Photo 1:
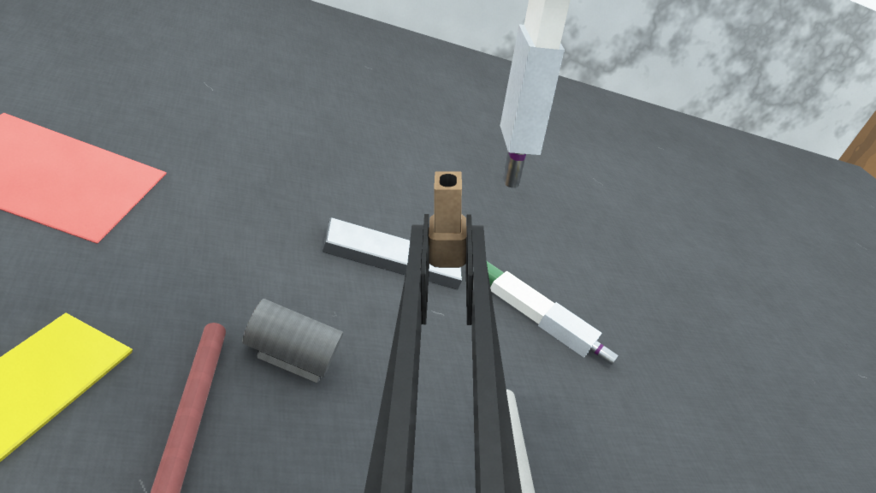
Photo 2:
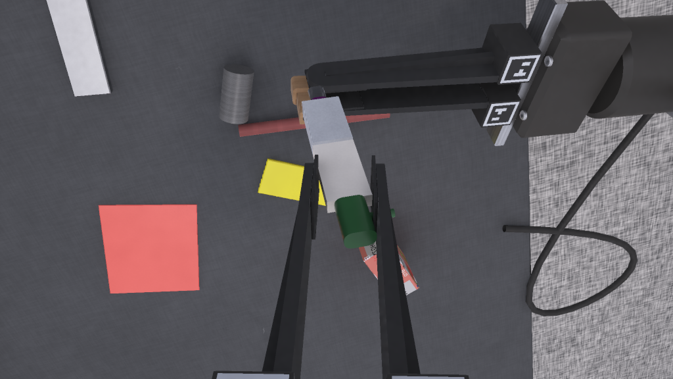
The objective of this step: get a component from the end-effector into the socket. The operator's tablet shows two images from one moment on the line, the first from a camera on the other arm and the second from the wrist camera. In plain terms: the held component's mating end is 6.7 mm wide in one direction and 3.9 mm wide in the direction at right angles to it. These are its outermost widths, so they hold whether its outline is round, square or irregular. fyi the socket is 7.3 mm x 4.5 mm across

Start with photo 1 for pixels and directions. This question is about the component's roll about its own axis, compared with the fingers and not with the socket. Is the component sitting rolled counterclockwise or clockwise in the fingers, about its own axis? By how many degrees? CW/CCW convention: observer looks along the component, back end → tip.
1° counterclockwise

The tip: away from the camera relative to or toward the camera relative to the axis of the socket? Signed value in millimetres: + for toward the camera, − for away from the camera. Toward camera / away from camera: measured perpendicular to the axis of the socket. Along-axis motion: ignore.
0.5

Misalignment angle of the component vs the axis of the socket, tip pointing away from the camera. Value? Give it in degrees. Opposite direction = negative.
1

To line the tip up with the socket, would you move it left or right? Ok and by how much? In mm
16.2 mm left

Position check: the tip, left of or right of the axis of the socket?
right

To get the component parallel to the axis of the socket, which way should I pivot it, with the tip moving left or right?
right

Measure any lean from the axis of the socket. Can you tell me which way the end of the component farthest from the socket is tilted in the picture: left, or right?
Right
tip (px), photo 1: [510, 181]
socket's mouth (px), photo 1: [448, 180]
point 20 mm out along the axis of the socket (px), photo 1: [448, 107]
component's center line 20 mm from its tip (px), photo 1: [525, 109]
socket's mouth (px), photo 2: [311, 118]
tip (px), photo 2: [315, 90]
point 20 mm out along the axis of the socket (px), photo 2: [317, 151]
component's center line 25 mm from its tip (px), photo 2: [326, 126]
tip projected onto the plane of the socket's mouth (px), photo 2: [315, 89]
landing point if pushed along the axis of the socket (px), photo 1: [510, 183]
